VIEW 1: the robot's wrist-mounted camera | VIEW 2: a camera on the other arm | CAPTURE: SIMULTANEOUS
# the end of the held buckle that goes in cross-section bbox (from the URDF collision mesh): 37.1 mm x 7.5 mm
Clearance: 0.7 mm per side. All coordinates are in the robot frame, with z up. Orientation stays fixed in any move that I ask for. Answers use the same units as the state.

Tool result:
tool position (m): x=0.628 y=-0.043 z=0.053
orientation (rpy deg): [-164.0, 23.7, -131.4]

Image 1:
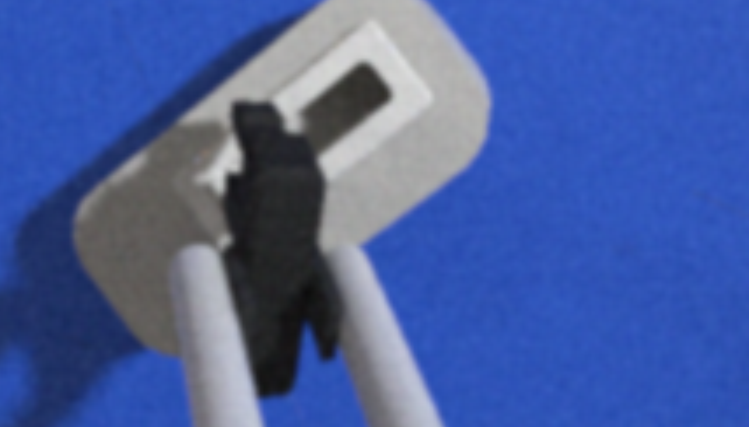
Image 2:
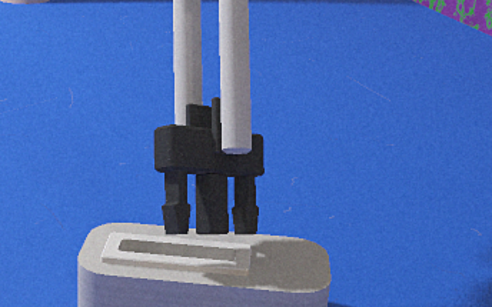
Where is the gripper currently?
x=0.628 y=-0.043 z=0.053
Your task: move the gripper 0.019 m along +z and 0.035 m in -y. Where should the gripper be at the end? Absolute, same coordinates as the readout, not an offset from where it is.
x=0.628 y=-0.078 z=0.072
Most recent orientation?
[-164.0, 23.7, -131.4]
